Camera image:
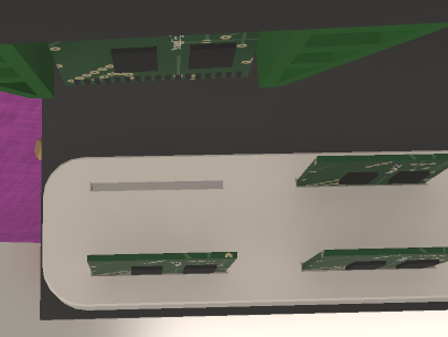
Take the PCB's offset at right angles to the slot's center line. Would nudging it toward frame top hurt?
Yes

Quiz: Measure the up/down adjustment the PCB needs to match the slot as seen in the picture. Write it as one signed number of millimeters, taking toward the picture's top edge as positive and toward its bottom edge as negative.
-6.4 mm

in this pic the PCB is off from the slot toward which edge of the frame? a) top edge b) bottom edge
a

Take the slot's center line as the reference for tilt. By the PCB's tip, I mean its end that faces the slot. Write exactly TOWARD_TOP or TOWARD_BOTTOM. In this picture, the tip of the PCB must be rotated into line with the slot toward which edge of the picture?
TOWARD_BOTTOM

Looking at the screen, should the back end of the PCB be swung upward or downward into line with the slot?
upward

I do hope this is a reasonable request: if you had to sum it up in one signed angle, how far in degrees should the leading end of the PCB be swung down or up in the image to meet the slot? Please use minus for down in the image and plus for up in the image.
-2.2°

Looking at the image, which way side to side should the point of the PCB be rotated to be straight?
Left

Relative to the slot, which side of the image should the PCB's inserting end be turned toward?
Left

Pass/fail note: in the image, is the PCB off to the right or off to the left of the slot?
Off to the left
